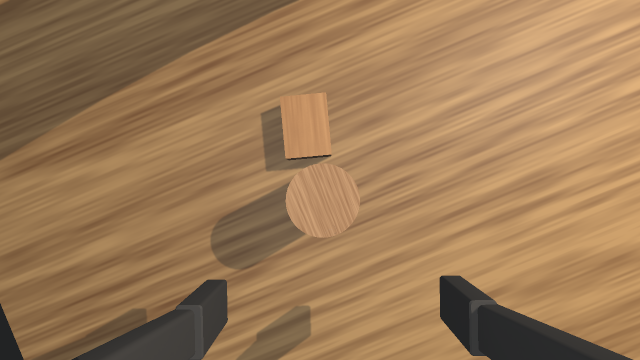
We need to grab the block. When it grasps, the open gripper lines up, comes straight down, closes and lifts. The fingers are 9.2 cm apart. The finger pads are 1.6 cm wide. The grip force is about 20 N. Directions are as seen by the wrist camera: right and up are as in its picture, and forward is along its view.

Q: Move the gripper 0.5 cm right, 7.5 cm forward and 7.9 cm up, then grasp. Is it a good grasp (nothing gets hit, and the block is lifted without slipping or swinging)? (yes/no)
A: yes
